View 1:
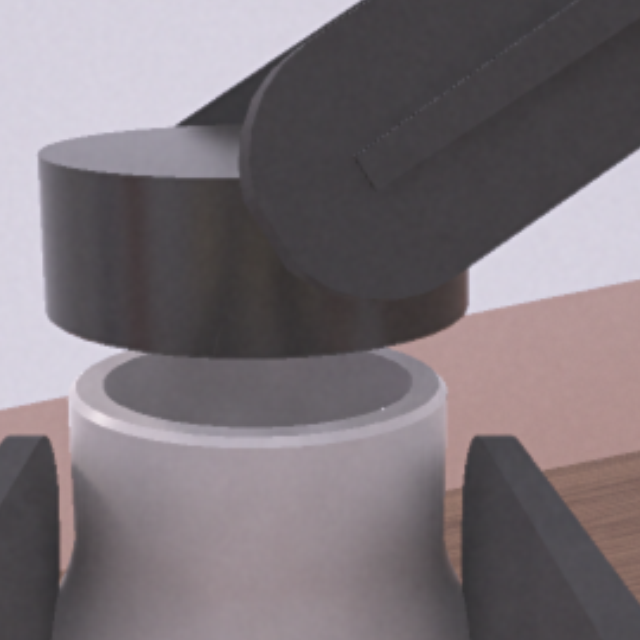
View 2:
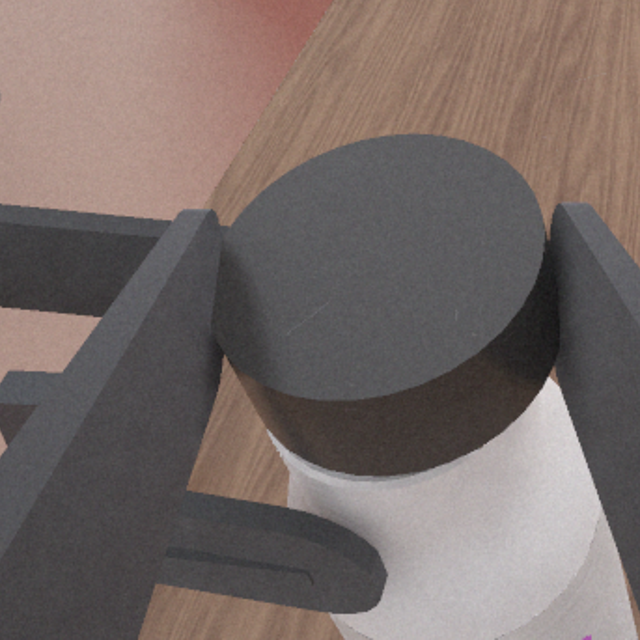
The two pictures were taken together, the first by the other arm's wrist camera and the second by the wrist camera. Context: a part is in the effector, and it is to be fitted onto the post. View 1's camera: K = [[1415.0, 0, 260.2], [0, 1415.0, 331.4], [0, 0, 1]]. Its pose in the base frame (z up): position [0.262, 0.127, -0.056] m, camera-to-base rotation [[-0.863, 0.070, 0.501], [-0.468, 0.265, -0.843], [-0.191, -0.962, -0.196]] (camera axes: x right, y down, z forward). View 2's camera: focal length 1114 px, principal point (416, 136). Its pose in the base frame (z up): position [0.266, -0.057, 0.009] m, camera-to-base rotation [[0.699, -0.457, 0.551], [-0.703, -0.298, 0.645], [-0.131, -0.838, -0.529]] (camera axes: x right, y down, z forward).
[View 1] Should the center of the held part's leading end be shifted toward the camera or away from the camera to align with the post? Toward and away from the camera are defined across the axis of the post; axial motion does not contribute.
Toward
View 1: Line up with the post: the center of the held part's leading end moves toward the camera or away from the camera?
Toward
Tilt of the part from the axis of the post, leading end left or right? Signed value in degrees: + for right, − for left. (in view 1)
0
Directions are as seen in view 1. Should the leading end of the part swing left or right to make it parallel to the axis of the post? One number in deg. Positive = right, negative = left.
0
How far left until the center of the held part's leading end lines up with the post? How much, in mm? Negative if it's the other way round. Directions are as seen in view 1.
0.0
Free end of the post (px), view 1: (257, 378)
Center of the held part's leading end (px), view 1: (256, 304)
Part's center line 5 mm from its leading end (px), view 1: (256, 249)
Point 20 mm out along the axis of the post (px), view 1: (255, 152)
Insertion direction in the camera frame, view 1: [0.01, 0.97, 0.25]
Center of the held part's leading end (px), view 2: (402, 332)
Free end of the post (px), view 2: (391, 361)
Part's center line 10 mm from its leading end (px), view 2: (381, 276)
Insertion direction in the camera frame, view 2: [0.23, 0.73, 0.65]
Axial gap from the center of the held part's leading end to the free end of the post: 6.1 mm
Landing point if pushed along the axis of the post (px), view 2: (414, 363)
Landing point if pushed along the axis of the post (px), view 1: (257, 369)
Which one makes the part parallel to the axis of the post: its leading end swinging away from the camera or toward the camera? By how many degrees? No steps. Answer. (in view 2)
0°
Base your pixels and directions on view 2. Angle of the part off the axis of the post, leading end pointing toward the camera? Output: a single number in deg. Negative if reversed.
0
